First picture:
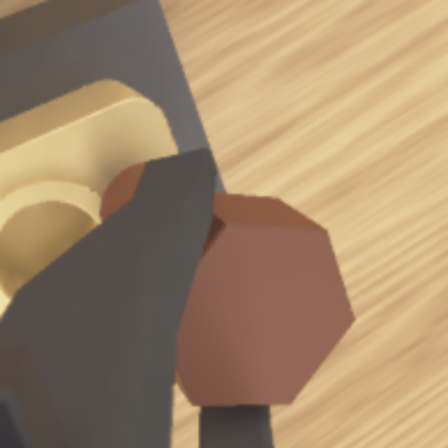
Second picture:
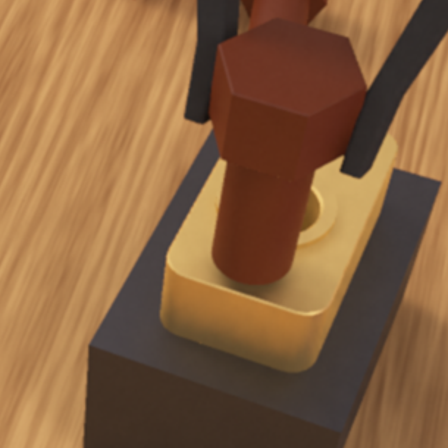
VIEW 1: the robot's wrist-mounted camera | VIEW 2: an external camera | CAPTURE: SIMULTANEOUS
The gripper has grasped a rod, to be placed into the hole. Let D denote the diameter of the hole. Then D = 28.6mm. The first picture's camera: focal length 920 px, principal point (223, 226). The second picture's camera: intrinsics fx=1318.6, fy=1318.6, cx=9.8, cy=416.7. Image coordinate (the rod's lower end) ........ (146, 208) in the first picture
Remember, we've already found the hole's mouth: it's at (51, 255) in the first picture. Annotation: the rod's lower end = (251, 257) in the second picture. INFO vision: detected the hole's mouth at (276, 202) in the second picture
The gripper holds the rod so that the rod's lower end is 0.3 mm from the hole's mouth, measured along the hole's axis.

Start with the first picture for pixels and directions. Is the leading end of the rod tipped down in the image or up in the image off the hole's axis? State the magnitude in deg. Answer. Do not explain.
1° down

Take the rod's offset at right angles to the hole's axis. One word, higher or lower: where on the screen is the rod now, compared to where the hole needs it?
higher

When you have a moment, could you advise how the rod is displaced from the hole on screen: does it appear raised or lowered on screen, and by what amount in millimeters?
Raised, 9.7 mm

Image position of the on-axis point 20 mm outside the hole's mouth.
(67, 284)

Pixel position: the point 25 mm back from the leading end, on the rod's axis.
(177, 238)

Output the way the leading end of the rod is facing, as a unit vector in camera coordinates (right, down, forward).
[-0.36, -0.30, 0.89]

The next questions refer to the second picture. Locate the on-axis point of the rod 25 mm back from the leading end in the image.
(263, 199)

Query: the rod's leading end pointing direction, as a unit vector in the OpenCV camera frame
[0.00, 0.60, 0.80]

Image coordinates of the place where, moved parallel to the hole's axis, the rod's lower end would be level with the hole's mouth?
(251, 258)

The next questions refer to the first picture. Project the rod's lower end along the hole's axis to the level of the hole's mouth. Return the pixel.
(146, 208)
